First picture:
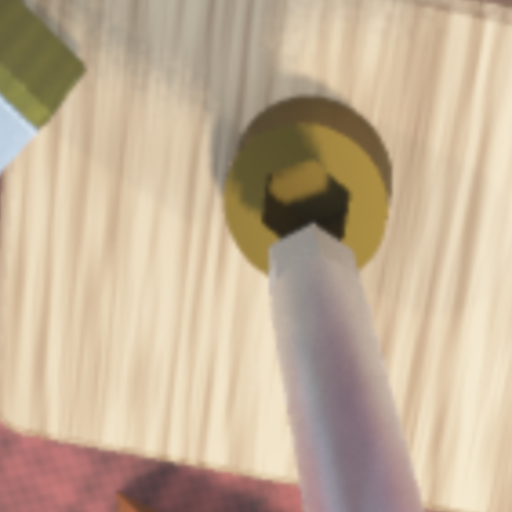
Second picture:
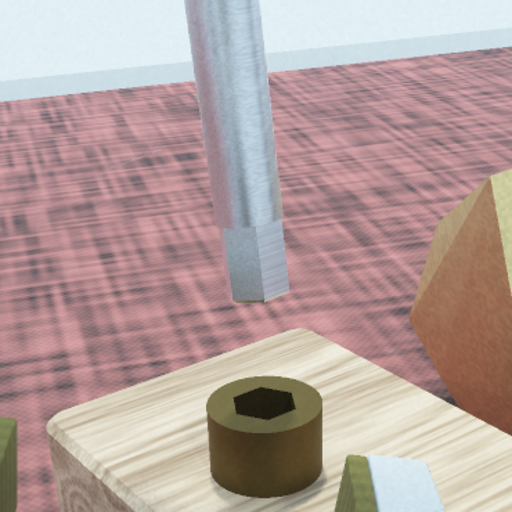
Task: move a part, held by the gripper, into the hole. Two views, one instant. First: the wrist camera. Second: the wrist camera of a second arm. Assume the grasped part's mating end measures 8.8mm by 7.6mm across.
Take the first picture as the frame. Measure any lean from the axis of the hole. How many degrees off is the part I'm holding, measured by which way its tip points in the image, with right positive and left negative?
-8°

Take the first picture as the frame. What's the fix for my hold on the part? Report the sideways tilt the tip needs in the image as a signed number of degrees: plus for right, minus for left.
8°

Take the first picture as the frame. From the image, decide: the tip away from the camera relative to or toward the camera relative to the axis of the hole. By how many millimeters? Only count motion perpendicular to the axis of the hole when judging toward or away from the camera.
Away, 0.7 mm

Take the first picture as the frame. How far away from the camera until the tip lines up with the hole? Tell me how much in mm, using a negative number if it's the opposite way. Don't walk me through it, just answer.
-0.7

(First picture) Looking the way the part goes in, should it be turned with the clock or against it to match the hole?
With it

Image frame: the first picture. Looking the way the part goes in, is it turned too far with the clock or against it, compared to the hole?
Against it

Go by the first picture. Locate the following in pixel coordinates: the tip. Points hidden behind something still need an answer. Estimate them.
(310, 268)

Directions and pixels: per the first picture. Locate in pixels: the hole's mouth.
(305, 207)

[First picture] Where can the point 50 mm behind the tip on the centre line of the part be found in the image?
(360, 492)

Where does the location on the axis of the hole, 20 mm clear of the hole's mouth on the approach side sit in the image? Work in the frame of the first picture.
(290, 272)

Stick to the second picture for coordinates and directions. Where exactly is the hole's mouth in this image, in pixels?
(264, 403)

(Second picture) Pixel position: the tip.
(258, 294)

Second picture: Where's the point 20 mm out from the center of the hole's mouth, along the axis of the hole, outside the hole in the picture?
(259, 267)

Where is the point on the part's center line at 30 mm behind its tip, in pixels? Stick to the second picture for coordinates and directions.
(228, 51)

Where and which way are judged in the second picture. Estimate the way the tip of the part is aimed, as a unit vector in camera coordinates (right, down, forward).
[0.14, 0.88, 0.46]

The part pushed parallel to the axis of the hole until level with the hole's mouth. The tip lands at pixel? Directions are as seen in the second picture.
(262, 396)

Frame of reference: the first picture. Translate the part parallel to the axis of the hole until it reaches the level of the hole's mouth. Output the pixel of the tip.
(321, 219)
